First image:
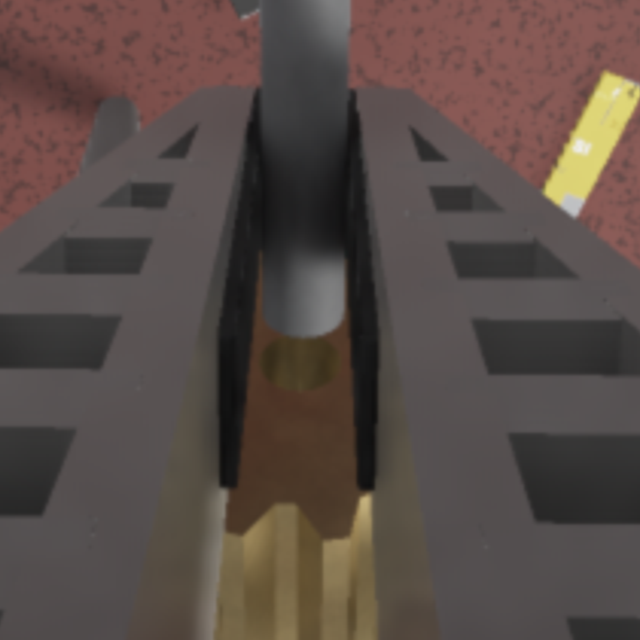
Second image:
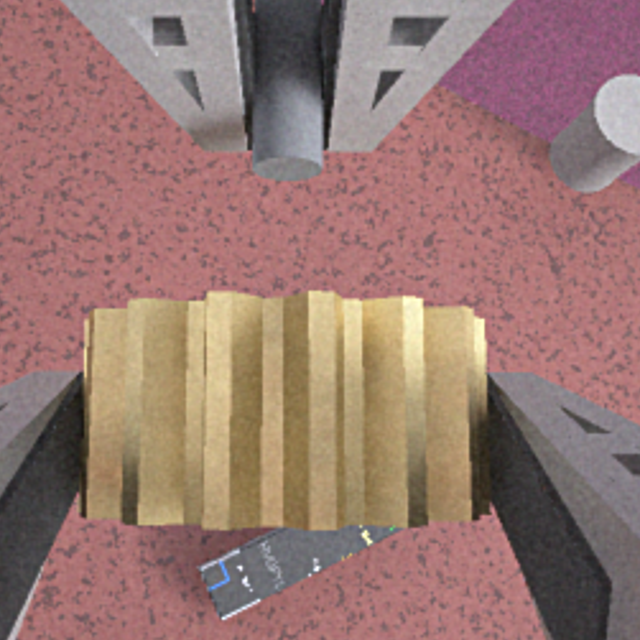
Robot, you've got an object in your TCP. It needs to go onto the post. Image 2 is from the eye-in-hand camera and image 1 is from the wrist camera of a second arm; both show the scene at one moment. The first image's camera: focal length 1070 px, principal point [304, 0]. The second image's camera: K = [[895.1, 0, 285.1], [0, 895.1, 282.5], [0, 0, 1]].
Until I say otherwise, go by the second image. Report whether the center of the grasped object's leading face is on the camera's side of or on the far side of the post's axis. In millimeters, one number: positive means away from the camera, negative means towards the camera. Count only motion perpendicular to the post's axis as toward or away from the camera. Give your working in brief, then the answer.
The second image: leading end at [284, 323], post at [287, 169]
The first image: leading end at [300, 361], post at [303, 311]
Let g be the gap along the axis, d the offset away from the second image's camera, and s the offset to the right in the second image
s ≈ -0.3 mm
In the second image it looks 14.3 mm out along the axis: 0.94 g + 0.34 d = 14.3
In the first image it looks 4.1 mm out along the axis: 0.81 g - 0.59 d = 4.1
Solving: g = 11.8 mm, d = 9.3 mm
Final answer: 9.3

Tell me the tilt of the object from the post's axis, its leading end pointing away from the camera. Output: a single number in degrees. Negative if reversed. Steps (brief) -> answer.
If it were straight, the object would be seen about 80° from end-on
It's seen about 82° from end-on
Its back end leans 82 - 80 = 2° away from the camera, so its leading end points towards the camera
Final answer: -2

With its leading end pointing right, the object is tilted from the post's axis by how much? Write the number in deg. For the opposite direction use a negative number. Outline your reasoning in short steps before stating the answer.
Leading end at [284, 323]
10 mm back along its center line: [284, 432]
If it were straight, that would be at [284, 432]
The difference has a component of 0.1 px left
At about 10.99 px/mm, that's 0.1 / 10.99 = 0.0 mm
Its back end leans asin(0.0 / 10) = 0° that way
Final answer: 0

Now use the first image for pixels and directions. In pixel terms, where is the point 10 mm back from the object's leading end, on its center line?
[299, 449]

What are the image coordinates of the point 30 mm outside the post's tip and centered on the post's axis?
[301, 611]

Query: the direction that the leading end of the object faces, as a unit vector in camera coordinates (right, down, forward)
[0.01, -0.92, -0.39]

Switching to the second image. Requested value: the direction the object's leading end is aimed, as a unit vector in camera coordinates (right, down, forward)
[0.00, -0.98, 0.18]

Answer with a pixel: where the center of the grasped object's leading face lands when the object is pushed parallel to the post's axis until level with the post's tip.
[284, 202]

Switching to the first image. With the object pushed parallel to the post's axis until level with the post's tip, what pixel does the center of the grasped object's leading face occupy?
[300, 242]

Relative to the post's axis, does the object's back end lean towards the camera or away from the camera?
Away
